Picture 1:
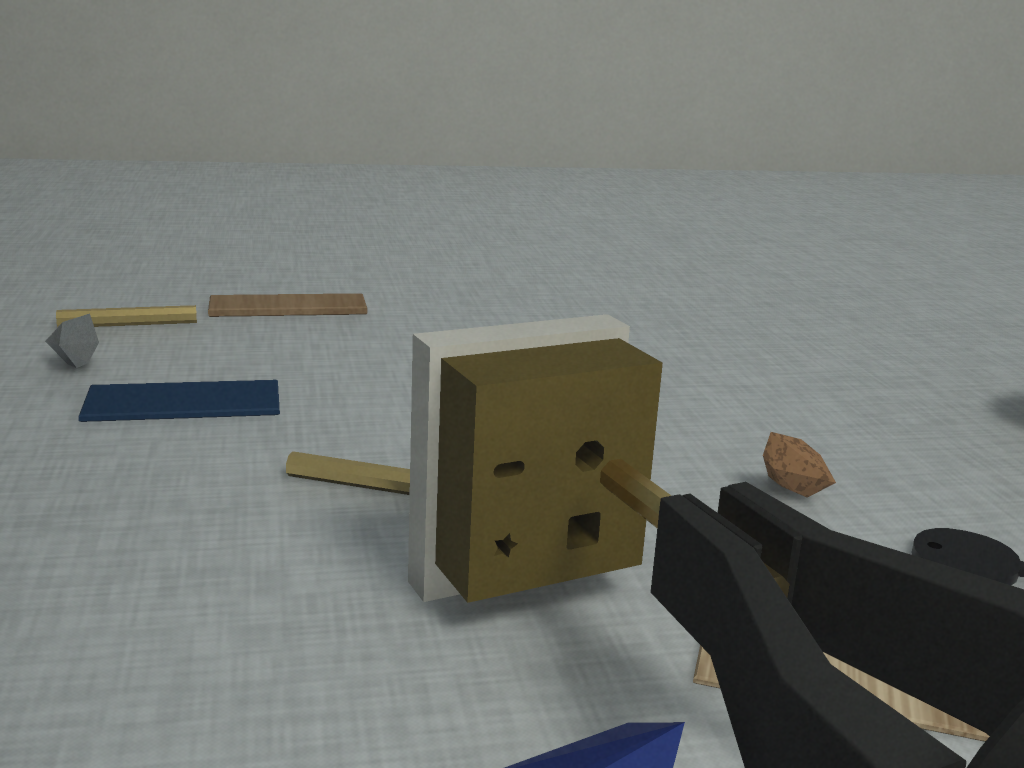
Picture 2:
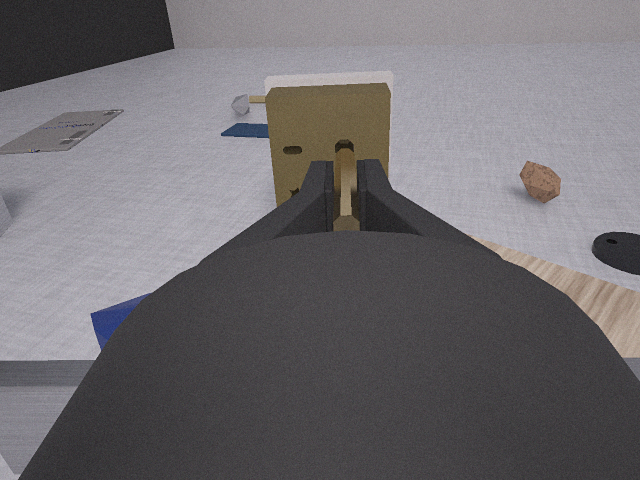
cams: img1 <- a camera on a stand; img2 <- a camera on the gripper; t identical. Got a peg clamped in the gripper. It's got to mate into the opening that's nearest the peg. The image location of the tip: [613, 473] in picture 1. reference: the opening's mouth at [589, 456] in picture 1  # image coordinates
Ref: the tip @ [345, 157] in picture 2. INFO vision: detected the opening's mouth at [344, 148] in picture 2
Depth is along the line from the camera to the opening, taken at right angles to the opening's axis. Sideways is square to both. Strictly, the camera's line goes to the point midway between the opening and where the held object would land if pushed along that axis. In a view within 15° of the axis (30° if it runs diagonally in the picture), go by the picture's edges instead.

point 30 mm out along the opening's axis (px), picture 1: [662, 511]
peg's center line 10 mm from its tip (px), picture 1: [638, 492]
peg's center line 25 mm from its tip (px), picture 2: [345, 183]
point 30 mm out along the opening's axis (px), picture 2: [344, 177]
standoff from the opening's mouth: 10 mm
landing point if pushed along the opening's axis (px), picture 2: [344, 148]
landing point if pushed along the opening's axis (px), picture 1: [590, 456]
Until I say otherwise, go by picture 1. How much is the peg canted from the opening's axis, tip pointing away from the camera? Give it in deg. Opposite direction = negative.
0
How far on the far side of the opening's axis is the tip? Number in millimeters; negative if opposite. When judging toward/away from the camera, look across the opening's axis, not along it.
0
